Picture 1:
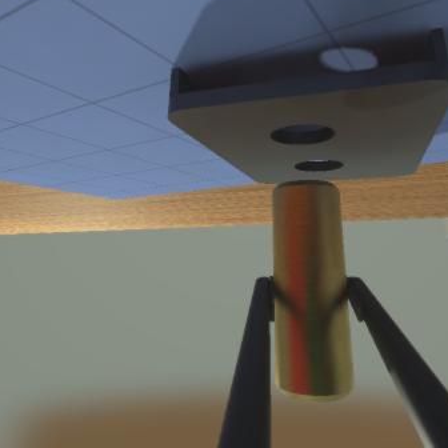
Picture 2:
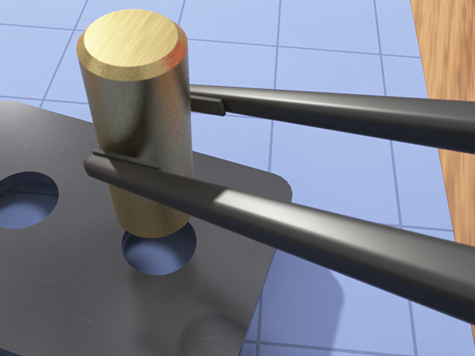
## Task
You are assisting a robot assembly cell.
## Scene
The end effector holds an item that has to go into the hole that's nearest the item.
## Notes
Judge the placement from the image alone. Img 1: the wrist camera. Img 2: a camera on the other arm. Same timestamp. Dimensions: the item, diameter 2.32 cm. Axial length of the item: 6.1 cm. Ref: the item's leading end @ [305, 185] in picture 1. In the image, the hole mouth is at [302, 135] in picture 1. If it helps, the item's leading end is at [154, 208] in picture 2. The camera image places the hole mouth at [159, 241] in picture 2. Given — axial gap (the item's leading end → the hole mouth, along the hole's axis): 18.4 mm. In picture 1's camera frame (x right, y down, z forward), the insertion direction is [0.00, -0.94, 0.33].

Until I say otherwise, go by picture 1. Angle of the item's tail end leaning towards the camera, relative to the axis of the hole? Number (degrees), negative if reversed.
0
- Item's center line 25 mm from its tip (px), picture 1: [308, 261]
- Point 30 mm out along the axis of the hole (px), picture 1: [306, 219]
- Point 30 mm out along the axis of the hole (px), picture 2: [151, 183]
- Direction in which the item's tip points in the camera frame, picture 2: [-0.03, 0.63, 0.78]
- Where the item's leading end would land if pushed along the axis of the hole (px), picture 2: [159, 242]
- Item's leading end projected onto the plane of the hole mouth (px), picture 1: [302, 135]
